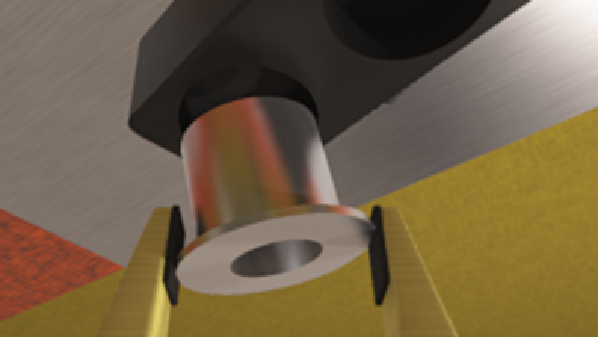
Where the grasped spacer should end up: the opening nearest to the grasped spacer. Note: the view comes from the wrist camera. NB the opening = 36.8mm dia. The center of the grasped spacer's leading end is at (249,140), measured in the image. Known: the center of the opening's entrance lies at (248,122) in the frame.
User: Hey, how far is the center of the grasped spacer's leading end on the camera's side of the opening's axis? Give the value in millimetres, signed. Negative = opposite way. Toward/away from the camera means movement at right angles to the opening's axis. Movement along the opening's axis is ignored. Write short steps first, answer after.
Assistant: Leading end at (249,140), opening at (248,122)
Gap along the axis ≈ 7.9 mm
Pushed straight in, it lands at (248,118)
Its miss has a component of 4.3 px nearer to the camera
Scale that way ≈ 2.78 px/mm
Offset = 4.3 / 2.78 = 1.5 mm
Answer: +1.5

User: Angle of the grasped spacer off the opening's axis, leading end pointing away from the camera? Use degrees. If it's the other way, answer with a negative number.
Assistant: -10

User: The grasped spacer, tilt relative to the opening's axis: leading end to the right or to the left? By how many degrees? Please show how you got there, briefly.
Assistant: Leading end at (249,140)
30 mm back along its center line: (274,248)
If it were straight, that would be at (251,240)
The difference has a component of 23.6 px to the right
At about 4.37 px/mm, that's 23.6 / 4.37 = 5.4 mm
Its tail end leans asin(5.4 / 30) = 10° that way, so its leading end points to the left
Answer: 10 degrees left
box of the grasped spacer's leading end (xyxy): [181, 97, 315, 175]
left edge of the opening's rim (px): (178,122)
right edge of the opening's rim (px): (318,121)
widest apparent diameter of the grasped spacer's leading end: 136 px
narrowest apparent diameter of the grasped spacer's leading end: 74 px
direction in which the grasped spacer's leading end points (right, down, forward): [-0.21, -0.91, 0.35]
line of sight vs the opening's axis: 45 degrees
